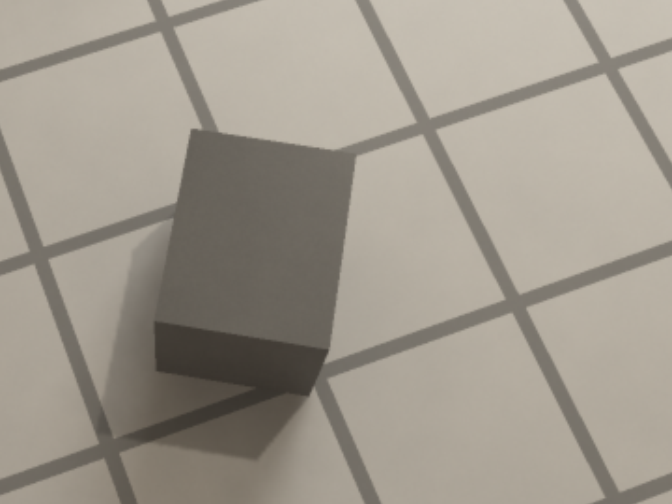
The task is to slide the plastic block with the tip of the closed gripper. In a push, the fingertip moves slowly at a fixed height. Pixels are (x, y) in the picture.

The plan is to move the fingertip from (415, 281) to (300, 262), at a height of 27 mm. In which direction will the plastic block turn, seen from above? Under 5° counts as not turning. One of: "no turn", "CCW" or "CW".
no turn
